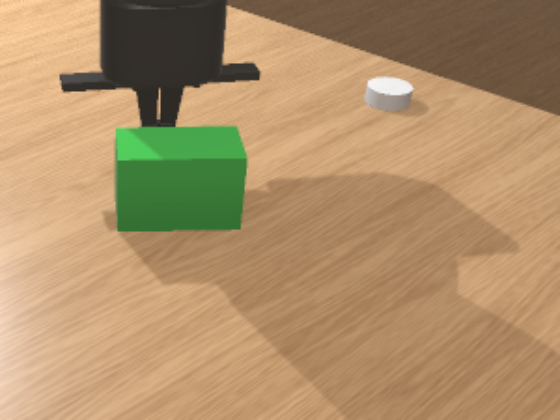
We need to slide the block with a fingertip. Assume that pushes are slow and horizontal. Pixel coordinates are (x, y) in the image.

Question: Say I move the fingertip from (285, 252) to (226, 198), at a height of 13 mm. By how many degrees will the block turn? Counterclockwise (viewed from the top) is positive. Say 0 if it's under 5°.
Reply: 17
